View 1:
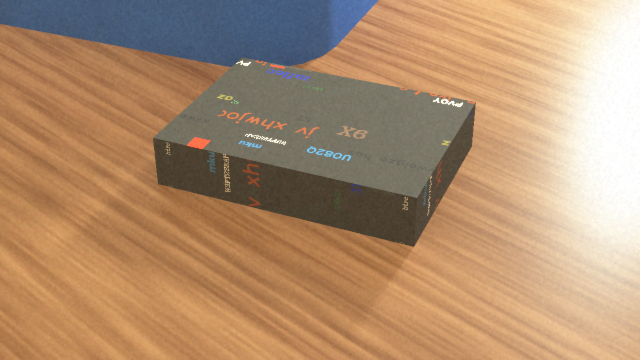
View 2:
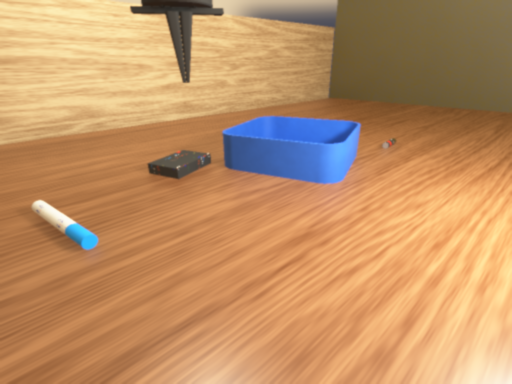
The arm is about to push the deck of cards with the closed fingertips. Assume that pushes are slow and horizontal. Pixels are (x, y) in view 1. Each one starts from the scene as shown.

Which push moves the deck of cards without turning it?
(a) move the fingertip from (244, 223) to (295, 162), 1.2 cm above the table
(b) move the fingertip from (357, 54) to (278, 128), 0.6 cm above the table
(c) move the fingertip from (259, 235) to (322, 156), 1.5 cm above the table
(a)

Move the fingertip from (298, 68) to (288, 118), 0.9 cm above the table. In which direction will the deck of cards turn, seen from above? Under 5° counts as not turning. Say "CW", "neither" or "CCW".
CCW

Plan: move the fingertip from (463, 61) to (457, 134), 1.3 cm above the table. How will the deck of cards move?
It slides, and turns clockwise by about 15° (seen from above).

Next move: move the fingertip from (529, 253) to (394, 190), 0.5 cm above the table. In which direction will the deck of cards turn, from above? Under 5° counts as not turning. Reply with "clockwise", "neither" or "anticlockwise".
neither

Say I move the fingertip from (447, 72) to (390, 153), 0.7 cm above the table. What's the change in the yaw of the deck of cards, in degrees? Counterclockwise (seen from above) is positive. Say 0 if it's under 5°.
-26

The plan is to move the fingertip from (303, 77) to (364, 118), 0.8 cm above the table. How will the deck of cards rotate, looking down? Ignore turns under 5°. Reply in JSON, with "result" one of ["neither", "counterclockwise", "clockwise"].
{"result": "clockwise"}

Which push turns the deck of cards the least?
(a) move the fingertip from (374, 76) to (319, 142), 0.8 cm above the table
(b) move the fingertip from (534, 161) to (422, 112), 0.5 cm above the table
(a)
